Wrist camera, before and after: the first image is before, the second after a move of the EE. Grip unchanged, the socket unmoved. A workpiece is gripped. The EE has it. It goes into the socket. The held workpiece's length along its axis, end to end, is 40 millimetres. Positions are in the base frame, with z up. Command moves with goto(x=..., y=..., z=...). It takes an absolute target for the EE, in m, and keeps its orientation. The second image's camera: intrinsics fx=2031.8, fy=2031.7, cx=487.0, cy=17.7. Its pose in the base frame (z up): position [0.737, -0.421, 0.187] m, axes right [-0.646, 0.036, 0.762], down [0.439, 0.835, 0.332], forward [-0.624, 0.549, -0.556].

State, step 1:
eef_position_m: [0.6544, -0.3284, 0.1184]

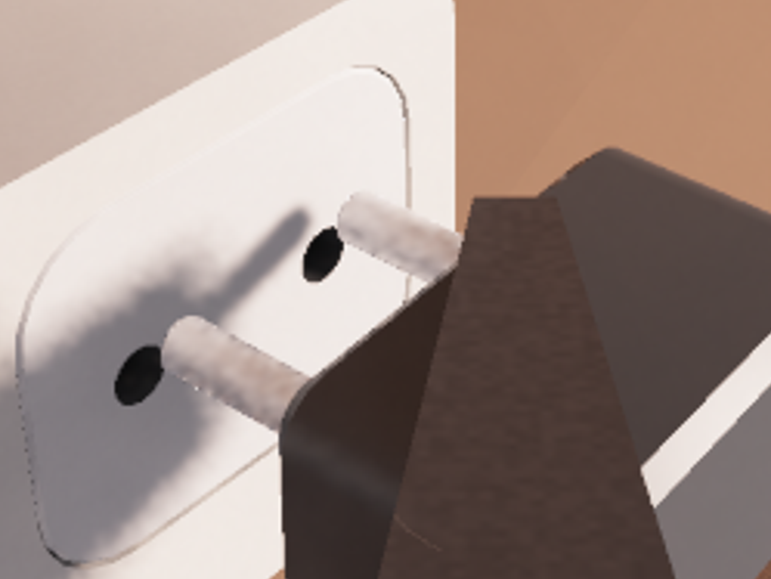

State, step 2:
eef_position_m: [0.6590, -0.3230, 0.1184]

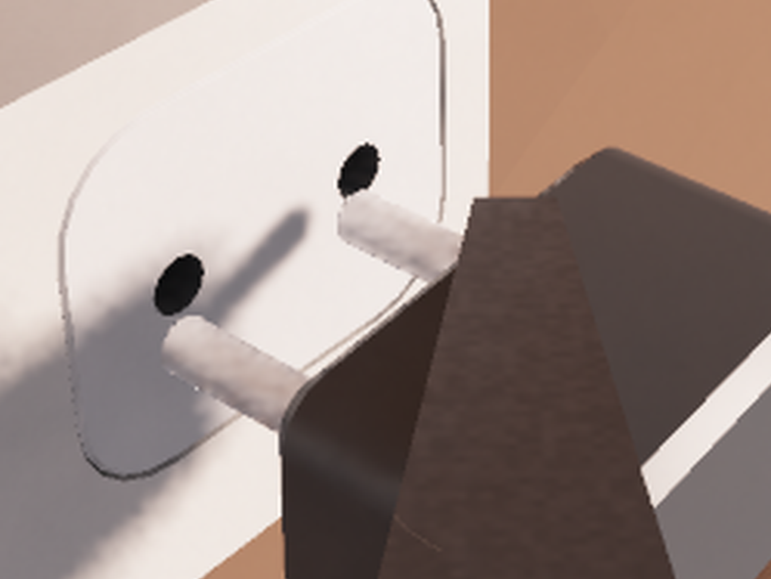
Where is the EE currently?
[0.6590, -0.3230, 0.1184]
